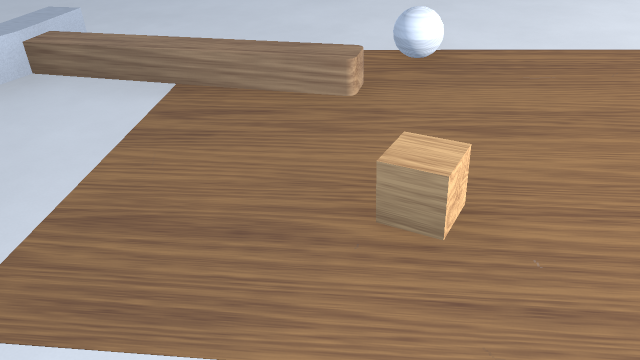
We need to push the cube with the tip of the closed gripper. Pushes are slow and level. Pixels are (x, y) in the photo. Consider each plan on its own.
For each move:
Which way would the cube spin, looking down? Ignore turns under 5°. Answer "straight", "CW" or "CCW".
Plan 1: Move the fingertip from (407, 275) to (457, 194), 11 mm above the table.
CCW
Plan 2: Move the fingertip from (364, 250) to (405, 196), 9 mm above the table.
CW
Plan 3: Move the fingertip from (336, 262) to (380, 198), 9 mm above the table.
CW
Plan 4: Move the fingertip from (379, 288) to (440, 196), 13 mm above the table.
CCW
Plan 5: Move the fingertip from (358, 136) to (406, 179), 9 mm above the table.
CW
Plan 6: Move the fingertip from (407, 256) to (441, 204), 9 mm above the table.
CCW
